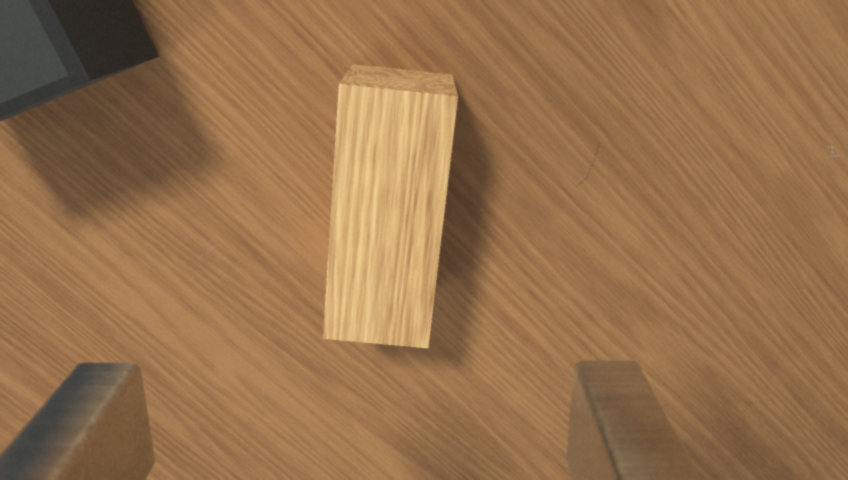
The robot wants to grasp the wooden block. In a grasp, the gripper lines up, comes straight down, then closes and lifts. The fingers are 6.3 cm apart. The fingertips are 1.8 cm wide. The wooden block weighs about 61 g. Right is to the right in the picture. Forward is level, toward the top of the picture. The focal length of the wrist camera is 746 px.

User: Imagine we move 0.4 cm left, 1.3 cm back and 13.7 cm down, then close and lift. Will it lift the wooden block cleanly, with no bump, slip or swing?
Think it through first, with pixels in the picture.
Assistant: Open fingertips: (287, 212) and (479, 211)
Their height above the table: 0.9 cm
Way in: clear.
The fingers overlap it by 3.2 cm from their tips.
Width at the pads: 3.3 cm
Once gripped, the pads press on it about 5° from head-on.
Weight: about 61 g
Center of mass: (389, 202), 0.7 cm horizontally from the middle of where it's gripped
The pads can hold that.
Answer: Yes.

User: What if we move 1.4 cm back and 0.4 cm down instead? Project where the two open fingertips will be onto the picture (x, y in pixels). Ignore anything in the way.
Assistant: (171, 472) and (560, 471)

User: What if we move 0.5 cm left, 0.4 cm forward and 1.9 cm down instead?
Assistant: (159, 333) and (523, 331)

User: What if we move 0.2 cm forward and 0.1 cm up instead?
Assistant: (147, 406) and (570, 405)

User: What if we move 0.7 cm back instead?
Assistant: (152, 450) and (563, 448)

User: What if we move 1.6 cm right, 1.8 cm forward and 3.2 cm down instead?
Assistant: (287, 229) and (631, 227)

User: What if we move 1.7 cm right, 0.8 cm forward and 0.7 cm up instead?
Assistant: (251, 390) and (706, 389)
